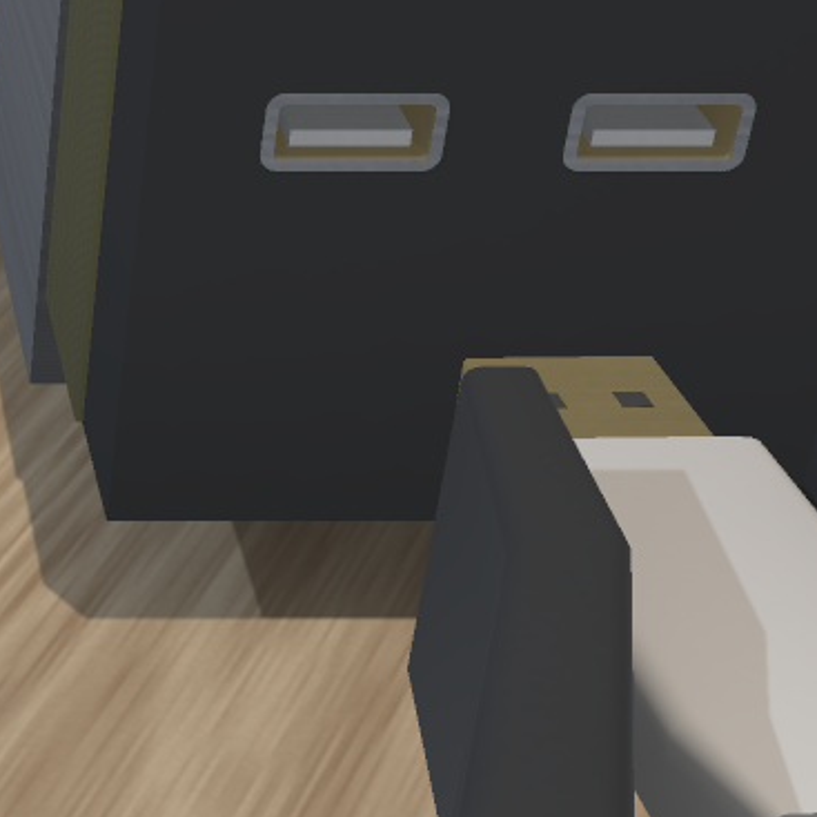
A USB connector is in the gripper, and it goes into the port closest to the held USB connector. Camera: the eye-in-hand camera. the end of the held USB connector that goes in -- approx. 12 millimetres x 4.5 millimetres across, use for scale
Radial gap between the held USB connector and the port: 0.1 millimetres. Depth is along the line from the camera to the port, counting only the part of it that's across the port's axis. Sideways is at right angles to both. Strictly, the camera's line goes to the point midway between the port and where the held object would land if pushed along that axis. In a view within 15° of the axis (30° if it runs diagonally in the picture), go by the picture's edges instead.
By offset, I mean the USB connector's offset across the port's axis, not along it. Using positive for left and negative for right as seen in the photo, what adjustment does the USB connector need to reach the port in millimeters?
+3.6 mm

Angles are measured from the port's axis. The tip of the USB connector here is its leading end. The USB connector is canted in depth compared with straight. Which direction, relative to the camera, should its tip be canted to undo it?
Toward the camera

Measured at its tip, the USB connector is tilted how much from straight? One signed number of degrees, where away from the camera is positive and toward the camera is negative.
+2°

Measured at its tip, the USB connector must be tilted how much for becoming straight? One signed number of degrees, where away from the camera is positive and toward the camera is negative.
-2°

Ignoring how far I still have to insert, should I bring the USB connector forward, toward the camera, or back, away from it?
I should bring it back.

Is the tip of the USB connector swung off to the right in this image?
No.

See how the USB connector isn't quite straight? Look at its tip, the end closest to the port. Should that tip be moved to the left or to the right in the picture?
Right

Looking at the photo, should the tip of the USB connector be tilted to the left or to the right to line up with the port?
To the right.
